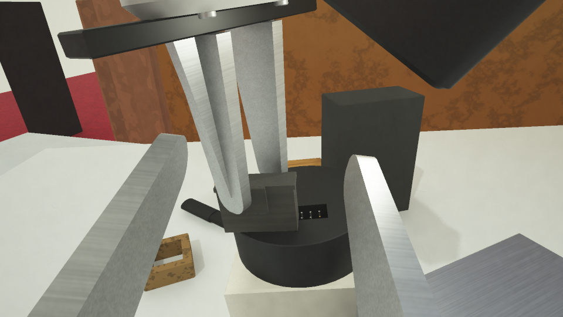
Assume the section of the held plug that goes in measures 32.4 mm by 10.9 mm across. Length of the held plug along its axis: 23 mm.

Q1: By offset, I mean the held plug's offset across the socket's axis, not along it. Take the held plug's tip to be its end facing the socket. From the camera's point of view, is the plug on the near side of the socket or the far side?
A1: The near side.
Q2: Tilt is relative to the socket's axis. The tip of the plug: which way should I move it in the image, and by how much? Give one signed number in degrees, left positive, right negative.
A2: -2°
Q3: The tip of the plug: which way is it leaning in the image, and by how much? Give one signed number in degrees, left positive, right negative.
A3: 2°
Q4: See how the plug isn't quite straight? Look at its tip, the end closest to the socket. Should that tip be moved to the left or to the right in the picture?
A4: Right
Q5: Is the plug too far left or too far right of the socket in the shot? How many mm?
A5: Left, 14.3 mm
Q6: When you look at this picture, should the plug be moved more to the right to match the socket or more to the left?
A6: right
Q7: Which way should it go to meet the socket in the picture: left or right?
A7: Right
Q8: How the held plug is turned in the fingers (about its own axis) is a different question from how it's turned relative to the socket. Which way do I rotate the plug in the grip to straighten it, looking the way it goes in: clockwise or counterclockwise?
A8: clockwise
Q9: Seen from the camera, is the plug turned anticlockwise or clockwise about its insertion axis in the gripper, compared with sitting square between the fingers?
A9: Anticlockwise
